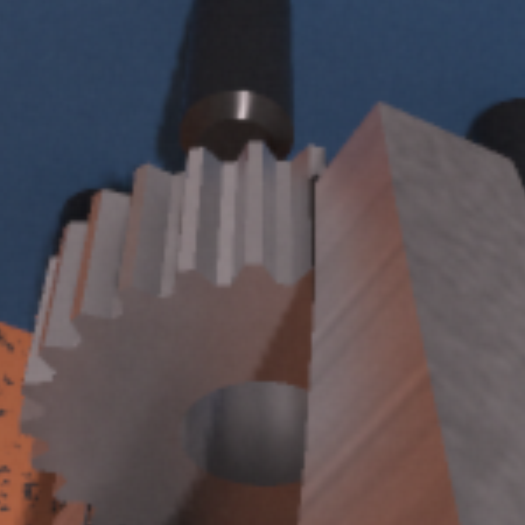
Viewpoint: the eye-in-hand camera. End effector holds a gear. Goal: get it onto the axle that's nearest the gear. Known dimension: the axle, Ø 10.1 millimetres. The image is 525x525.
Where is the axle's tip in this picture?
[236, 148]
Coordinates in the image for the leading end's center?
[263, 307]
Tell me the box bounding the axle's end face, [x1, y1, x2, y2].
[197, 118, 275, 177]
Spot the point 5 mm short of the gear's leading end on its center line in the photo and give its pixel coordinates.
[263, 368]
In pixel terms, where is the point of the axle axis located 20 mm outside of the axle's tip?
[228, 339]
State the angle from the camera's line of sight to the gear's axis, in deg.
49 degrees
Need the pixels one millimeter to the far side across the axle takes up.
8.8
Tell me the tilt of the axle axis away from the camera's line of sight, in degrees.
42 degrees
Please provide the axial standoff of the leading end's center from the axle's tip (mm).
20 mm
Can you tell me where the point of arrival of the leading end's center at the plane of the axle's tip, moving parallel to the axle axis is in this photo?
[265, 118]
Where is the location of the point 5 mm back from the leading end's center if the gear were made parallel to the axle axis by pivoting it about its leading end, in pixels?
[263, 368]
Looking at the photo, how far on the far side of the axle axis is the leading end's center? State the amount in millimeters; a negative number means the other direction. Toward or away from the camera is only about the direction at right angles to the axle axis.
-3
